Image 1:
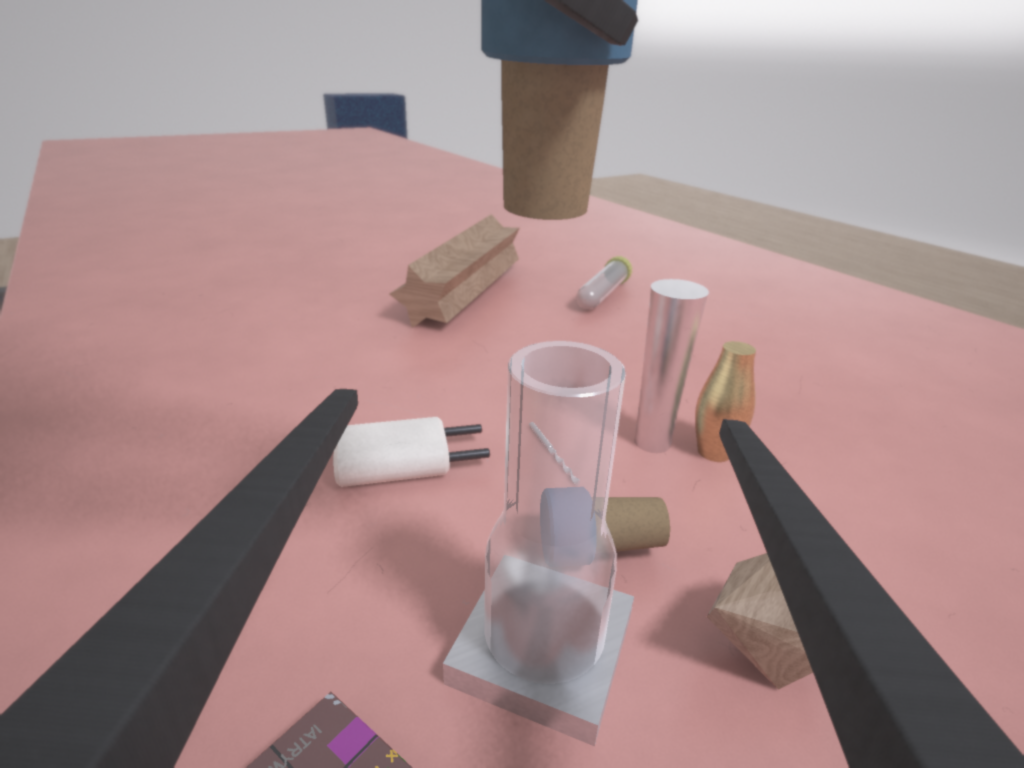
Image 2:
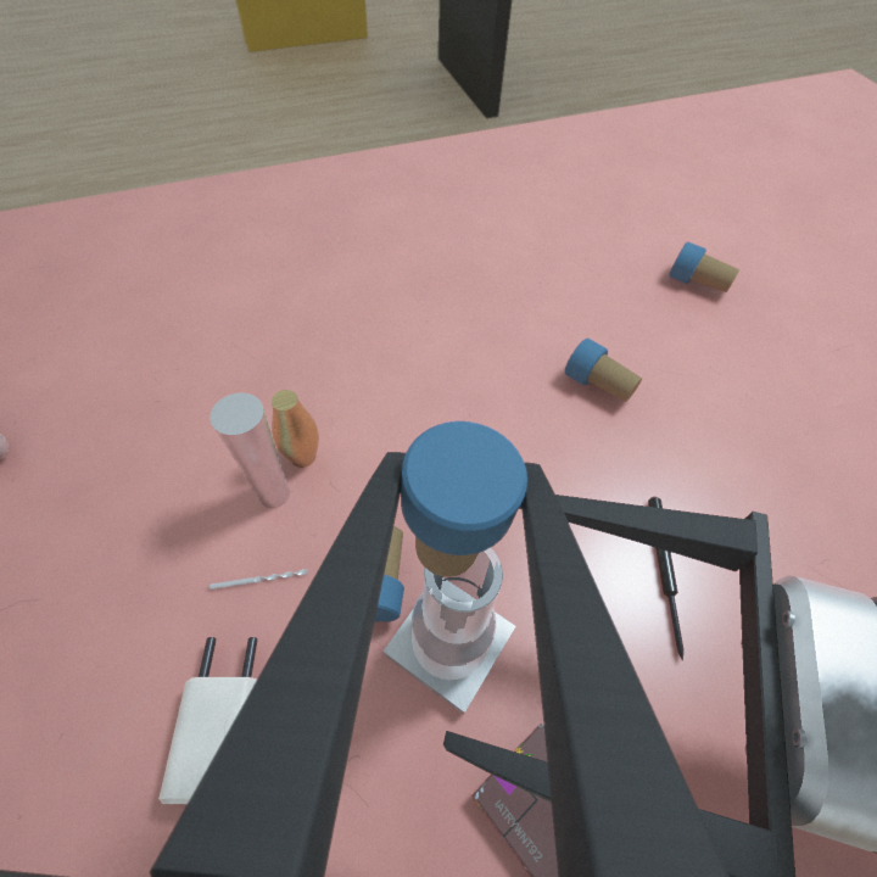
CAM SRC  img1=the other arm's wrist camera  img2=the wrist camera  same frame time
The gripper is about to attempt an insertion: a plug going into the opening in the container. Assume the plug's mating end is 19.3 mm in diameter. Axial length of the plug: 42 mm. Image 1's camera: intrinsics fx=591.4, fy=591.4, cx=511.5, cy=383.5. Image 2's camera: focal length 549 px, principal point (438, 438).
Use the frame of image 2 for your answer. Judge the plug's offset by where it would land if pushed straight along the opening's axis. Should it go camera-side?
No.
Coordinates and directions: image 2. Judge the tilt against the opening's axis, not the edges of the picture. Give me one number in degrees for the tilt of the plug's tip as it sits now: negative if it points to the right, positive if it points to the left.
+3°
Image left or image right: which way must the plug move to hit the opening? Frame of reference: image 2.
Image right
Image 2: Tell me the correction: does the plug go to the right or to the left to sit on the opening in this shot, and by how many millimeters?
To the right, 6.2 millimeters
